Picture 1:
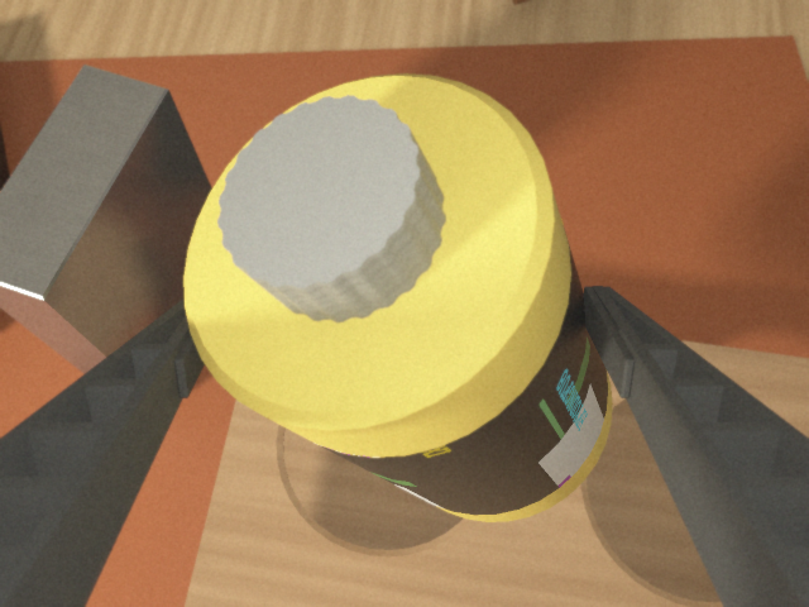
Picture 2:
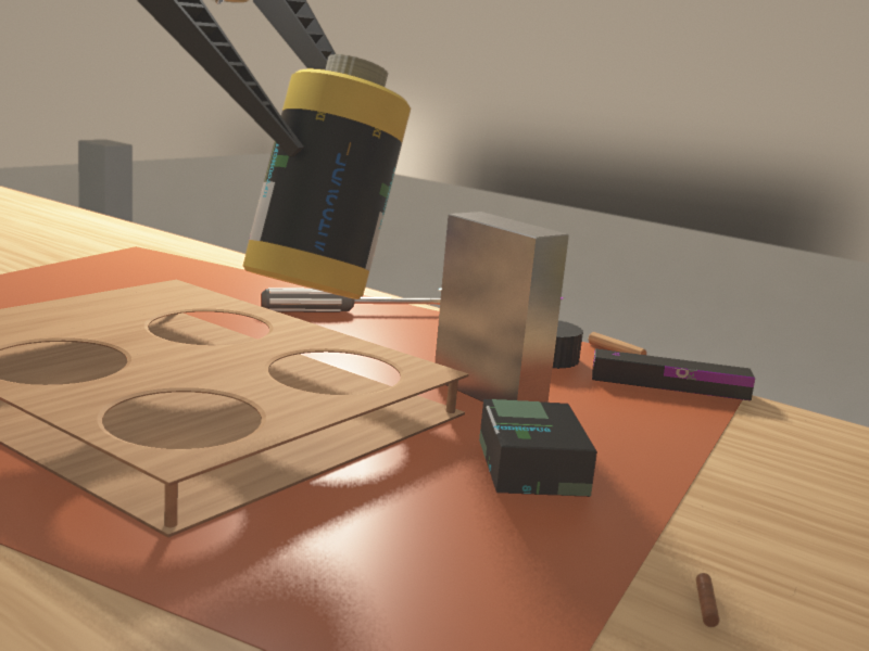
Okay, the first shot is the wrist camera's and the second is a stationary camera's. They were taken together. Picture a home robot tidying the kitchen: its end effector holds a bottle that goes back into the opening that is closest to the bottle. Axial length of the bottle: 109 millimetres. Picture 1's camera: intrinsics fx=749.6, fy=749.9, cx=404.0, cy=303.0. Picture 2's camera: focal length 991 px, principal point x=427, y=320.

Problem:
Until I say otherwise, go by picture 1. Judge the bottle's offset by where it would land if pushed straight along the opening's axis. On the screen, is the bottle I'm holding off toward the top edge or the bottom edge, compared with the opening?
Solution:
bottom
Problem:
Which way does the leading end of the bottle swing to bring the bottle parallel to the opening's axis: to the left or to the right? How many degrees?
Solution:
left, 19 degrees
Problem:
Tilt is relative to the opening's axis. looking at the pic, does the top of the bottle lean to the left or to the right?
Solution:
left
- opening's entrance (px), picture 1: x=388, y=438
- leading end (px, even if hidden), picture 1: x=495, y=405
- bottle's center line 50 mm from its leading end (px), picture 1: x=440, y=338
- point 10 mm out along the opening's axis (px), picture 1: x=387, y=431
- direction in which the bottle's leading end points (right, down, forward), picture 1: [0.33, 0.38, 0.86]
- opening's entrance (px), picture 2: x=334, y=370
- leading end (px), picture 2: x=302, y=285
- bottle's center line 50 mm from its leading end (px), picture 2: x=328, y=184
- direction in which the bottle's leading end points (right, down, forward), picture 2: [-0.25, 0.97, -0.01]
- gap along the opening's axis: 49.6 mm
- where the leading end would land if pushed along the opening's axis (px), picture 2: x=297, y=383
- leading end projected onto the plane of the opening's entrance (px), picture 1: x=478, y=447
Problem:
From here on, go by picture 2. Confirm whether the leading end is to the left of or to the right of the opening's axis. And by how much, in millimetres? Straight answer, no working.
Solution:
left, 18.4 mm
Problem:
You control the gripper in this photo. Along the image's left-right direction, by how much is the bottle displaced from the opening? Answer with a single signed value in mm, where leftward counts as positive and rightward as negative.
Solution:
+18.4 mm
